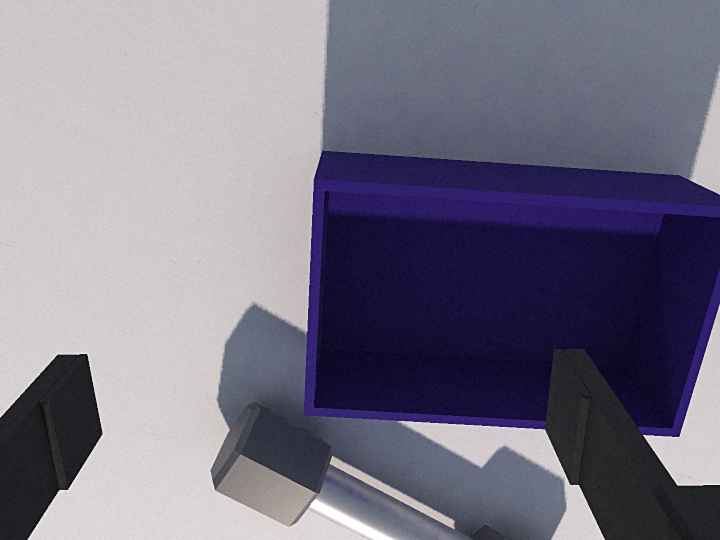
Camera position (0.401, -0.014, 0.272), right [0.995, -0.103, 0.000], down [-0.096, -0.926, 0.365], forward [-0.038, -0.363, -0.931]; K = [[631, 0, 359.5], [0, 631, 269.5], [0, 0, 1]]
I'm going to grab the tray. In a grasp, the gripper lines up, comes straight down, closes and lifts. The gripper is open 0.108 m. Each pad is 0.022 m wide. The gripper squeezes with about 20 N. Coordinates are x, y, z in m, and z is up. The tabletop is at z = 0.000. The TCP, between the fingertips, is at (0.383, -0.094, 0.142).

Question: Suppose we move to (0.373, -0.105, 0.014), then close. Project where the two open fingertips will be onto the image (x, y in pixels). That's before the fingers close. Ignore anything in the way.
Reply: (194, 256) and (442, 253)

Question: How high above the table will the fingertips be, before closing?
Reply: 0.014 m

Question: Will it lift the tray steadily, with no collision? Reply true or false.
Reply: true
